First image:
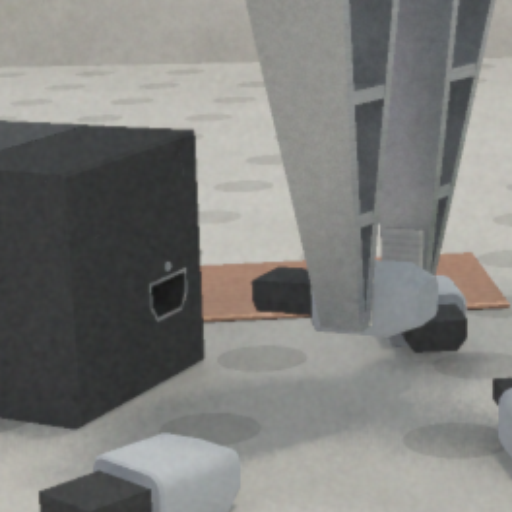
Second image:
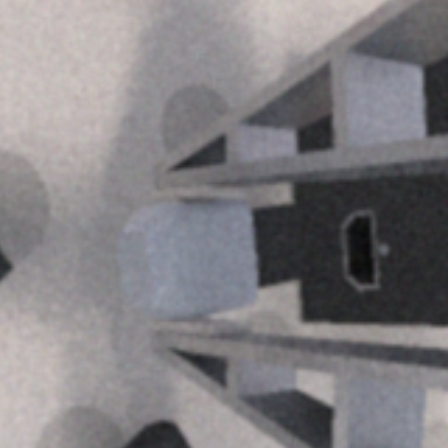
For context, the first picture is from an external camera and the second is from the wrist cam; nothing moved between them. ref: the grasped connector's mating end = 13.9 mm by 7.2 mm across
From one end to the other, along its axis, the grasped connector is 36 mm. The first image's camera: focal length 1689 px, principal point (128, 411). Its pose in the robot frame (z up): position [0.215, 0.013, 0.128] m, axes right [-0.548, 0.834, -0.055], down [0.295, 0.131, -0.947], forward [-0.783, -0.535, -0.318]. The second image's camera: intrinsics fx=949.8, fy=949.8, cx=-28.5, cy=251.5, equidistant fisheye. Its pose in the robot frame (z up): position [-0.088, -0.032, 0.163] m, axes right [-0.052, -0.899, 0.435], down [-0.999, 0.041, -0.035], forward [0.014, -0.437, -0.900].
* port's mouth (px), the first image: (168, 295)
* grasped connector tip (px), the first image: (264, 289)
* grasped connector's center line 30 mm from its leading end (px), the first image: (401, 299)
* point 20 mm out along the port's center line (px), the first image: (248, 303)
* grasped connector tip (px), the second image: (287, 241)
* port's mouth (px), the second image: (360, 250)
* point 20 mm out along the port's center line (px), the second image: (293, 257)
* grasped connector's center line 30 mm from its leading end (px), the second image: (161, 264)
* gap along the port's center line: 25.7 mm
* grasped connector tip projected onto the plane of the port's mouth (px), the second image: (375, 233)
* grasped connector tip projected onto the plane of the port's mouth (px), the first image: (160, 279)
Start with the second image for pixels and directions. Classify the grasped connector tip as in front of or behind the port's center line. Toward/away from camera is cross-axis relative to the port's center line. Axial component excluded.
in front
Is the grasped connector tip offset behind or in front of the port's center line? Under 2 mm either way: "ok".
in front
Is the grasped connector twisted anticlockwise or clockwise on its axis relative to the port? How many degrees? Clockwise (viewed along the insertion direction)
clockwise, 2°
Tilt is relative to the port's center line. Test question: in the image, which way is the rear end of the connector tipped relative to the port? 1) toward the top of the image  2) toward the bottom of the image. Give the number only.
2
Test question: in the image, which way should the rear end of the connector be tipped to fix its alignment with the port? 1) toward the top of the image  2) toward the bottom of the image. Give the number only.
1
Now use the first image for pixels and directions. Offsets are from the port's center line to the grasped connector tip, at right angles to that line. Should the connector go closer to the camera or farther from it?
Farther
